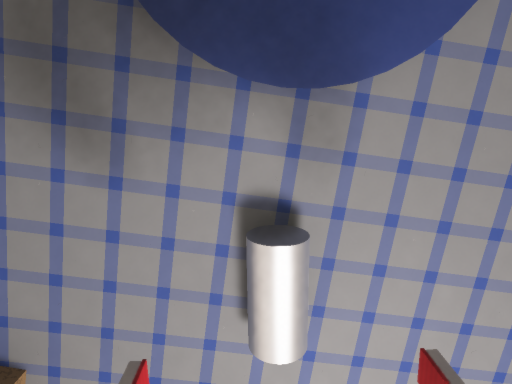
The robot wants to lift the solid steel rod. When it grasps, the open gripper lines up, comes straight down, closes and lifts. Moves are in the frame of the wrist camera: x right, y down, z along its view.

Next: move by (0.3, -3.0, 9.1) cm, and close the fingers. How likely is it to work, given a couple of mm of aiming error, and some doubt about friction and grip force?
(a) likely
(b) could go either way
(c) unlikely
b
